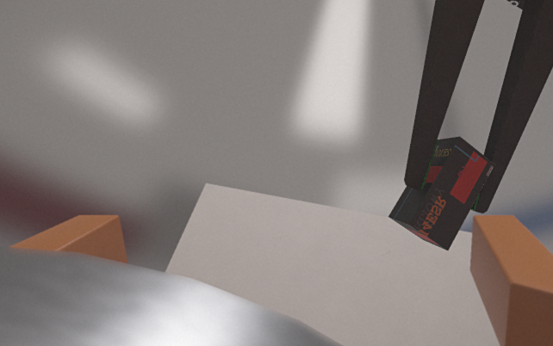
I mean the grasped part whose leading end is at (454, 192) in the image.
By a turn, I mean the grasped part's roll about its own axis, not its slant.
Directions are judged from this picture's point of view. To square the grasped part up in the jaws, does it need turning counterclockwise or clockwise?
counterclockwise
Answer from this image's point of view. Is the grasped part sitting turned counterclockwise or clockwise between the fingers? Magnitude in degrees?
clockwise, 14°
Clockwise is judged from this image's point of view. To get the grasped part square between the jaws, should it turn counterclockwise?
yes
